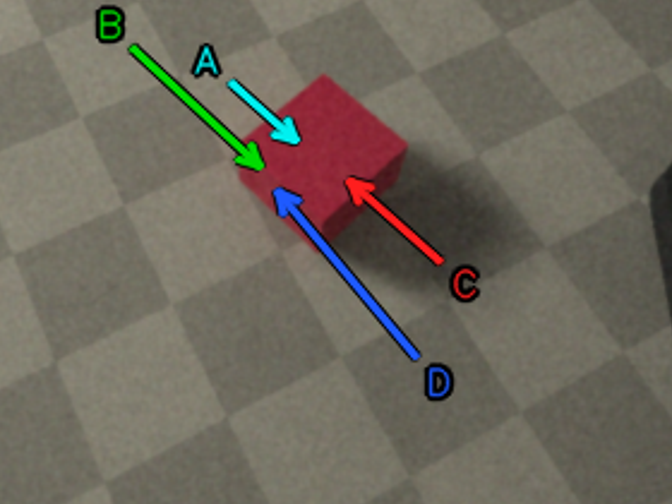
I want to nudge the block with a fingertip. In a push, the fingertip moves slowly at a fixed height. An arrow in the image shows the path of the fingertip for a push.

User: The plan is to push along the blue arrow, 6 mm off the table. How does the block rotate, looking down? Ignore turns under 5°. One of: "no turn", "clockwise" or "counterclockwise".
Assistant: clockwise
